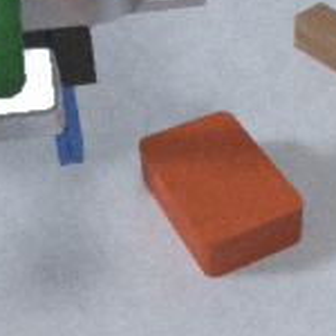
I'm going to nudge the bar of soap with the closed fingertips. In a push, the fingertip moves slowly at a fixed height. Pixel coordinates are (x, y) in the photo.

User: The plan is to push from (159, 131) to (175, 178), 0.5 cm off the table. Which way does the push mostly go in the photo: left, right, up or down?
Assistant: down

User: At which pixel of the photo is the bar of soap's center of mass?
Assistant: (218, 188)

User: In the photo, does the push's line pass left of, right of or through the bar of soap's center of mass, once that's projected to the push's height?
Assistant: Left of it

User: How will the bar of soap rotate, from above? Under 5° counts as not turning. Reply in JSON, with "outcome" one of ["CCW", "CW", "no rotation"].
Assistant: {"outcome": "CCW"}
